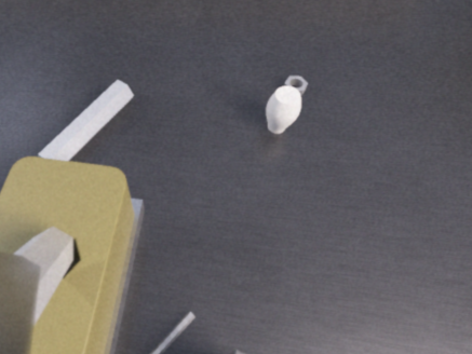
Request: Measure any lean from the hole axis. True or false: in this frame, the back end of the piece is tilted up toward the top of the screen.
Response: False

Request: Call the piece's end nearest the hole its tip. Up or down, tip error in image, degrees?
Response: Up 33°

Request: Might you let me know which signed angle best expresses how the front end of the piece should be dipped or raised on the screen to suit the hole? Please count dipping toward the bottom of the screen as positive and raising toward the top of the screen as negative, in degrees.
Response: +33°

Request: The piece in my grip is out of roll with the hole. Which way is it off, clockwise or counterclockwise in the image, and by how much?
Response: Clockwise, by 20°.

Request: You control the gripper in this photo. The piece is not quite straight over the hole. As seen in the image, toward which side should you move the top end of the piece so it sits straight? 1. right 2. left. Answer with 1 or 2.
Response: 2

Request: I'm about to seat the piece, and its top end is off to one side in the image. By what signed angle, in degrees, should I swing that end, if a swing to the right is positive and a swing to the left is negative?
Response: -5°
